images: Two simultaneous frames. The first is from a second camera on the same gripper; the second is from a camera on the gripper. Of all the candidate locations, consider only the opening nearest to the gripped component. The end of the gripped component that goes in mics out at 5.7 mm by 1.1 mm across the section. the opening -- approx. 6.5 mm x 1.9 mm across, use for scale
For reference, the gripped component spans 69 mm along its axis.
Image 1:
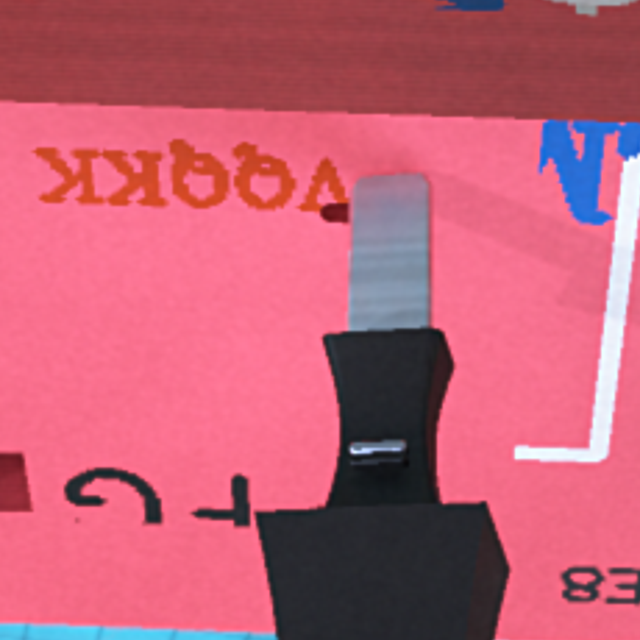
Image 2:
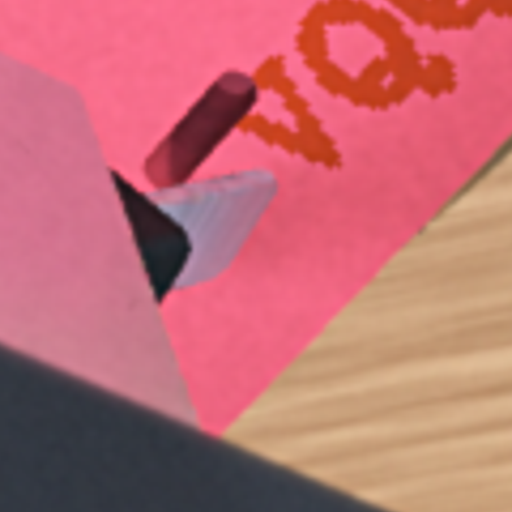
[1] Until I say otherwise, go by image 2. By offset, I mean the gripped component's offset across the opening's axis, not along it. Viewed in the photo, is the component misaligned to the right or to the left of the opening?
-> Right
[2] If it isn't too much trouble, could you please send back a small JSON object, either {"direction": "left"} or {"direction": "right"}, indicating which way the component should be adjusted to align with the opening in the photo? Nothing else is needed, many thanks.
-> {"direction": "left"}
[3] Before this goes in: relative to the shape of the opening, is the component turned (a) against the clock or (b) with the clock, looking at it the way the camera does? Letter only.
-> a
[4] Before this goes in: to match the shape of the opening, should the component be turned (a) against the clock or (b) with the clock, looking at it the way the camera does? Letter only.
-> b
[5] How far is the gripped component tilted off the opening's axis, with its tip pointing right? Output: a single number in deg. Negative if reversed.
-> +18
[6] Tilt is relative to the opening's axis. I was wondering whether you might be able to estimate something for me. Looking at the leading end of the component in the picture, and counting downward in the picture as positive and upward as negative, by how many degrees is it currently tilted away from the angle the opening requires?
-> +10°
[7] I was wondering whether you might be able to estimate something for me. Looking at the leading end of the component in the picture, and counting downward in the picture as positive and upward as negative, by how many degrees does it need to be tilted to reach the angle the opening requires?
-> -10°
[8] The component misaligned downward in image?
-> Yes
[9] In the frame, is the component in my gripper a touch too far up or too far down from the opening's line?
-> down
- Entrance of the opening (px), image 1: (366, 214)
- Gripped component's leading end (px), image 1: (391, 177)
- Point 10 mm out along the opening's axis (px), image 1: (359, 316)
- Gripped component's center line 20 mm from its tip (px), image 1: (388, 454)
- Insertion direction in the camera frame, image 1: [0.04, -0.68, 0.73]
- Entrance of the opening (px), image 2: (200, 131)
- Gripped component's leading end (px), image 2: (244, 222)
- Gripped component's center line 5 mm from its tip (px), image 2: (182, 237)
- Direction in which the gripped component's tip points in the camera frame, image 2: [0.68, -0.08, 0.73]
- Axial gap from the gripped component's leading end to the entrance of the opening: 0 mm
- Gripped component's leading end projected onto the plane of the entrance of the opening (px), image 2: (246, 219)
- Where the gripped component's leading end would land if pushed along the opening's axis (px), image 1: (391, 174)
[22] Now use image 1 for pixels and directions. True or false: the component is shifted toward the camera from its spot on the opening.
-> True
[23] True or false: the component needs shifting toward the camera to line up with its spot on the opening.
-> False
